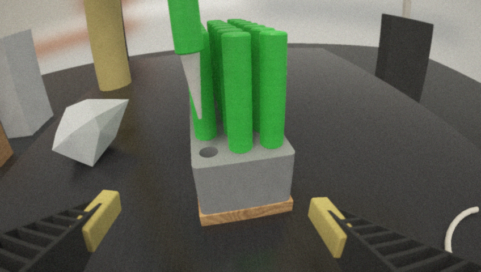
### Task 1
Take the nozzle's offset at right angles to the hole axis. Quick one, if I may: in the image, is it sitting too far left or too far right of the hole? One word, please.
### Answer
left
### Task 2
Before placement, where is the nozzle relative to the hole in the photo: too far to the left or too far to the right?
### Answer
It's too far to the left.
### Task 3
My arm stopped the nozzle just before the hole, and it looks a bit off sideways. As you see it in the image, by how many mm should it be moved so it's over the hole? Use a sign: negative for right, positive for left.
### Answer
-2.6 mm
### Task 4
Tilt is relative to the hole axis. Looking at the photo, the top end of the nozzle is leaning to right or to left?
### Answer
left
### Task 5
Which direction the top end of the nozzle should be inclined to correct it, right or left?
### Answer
It should be inclined to the right.
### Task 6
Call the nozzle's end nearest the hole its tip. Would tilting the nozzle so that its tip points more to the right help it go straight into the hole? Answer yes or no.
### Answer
no
